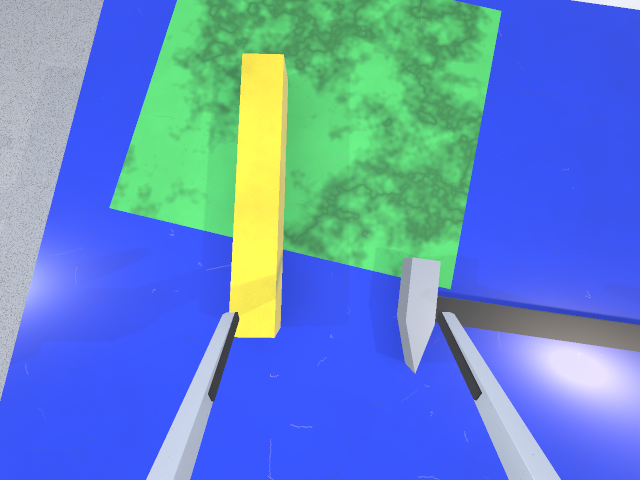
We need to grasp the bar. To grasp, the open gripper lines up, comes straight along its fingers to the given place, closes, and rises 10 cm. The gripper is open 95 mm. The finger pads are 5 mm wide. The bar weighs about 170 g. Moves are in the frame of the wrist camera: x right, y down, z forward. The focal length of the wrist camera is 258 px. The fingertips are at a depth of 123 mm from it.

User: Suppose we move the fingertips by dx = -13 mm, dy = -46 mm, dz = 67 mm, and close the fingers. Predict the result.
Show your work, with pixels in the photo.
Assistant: Open fingertips: [250, 227] and [378, 227]
Their height above the table: 19 mm
Way in: a finger hits the bar at [244, 241].
Answer: A finger hits the bar on the way in.

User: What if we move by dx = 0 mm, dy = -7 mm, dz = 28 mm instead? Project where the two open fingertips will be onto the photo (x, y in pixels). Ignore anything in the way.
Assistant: [253, 288] and [415, 288]

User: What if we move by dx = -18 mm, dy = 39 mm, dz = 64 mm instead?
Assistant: [242, 342] and [372, 342]
